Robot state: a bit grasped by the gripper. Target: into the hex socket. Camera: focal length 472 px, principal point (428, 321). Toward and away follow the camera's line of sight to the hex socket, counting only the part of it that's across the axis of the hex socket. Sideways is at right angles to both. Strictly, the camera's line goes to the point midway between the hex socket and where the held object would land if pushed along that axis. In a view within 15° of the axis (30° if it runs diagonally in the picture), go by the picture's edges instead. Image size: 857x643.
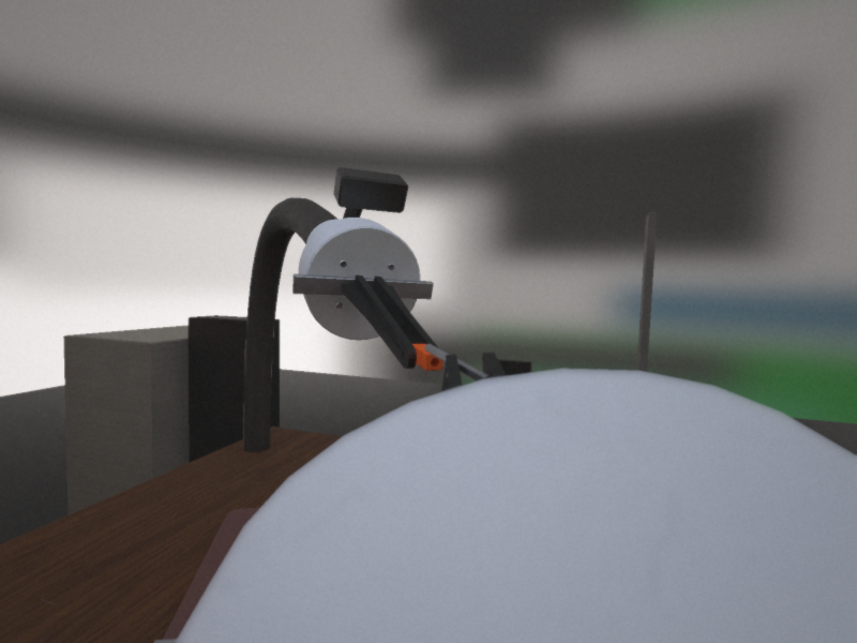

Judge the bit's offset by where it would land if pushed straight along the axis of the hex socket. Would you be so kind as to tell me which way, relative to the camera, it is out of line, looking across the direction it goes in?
Toward the camera
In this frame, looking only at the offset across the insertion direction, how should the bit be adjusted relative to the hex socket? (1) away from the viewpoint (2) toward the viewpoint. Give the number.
1
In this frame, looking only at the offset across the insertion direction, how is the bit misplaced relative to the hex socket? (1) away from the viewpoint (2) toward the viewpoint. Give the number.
2
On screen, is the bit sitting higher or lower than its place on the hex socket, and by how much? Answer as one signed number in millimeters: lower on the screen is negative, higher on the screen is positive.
+4.1 mm
